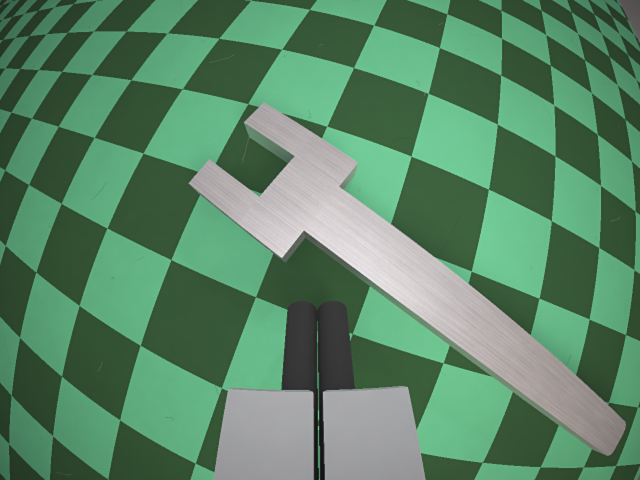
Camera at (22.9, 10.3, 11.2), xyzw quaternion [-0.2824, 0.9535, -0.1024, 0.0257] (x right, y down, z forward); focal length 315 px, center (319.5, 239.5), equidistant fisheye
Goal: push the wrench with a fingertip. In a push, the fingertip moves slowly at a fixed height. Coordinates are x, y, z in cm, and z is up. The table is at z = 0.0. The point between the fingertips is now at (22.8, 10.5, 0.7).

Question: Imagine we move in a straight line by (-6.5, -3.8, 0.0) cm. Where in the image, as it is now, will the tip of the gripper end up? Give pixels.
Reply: (514, 312)

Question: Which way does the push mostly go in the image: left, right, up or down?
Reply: right

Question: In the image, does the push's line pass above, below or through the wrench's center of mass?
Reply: Through it

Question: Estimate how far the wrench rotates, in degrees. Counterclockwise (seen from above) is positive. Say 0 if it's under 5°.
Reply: 0
